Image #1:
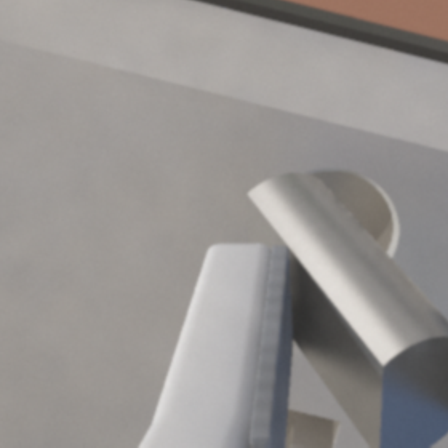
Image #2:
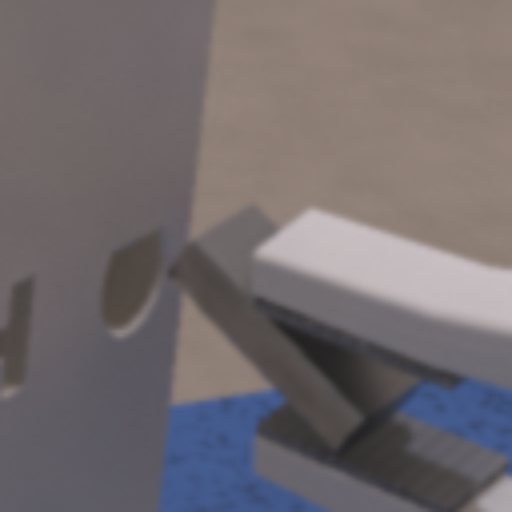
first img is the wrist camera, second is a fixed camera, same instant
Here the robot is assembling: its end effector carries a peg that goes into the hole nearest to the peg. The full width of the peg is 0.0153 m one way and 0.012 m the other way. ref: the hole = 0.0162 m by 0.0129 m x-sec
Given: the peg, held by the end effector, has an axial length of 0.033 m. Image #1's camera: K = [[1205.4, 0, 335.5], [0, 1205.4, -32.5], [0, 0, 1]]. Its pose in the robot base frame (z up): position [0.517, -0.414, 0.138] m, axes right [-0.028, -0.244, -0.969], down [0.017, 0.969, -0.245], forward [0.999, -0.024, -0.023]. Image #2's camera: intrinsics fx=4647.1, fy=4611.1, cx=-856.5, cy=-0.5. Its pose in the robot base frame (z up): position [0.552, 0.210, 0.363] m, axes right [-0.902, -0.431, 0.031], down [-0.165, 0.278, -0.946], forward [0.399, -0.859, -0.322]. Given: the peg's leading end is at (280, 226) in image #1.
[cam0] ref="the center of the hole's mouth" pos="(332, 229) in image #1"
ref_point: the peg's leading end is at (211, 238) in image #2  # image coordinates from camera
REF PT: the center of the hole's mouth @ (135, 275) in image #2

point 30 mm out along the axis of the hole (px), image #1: (321, 354)
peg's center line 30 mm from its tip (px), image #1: (403, 381)
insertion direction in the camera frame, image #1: [0.04, -0.24, 0.97]
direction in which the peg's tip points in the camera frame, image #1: [-0.47, -0.37, 0.80]
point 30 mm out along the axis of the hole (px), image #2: (334, 336)
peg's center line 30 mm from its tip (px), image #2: (365, 400)
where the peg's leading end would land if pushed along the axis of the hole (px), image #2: (151, 221)
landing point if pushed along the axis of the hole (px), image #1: (285, 195)
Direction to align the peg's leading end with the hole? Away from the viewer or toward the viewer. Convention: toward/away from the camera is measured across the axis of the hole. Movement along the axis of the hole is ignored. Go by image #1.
away
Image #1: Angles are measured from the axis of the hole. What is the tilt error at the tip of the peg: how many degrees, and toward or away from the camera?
6.5° toward the camera
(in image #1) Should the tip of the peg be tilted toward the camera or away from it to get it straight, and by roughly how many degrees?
Away from the camera, 6.5°
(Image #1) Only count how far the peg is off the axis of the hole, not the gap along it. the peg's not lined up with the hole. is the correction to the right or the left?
to the right
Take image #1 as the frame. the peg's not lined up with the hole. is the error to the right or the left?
to the left
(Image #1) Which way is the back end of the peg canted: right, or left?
It's canted right.
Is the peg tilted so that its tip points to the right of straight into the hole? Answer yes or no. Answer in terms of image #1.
no
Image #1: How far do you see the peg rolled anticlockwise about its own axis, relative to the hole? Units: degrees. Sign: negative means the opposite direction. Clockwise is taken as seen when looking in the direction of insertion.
15.4
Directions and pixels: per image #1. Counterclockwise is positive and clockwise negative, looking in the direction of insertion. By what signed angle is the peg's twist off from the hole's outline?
+15.4°
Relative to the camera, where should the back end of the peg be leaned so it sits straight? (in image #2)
Toward the camera
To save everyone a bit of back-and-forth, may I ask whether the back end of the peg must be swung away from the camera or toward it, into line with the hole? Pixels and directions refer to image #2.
Toward
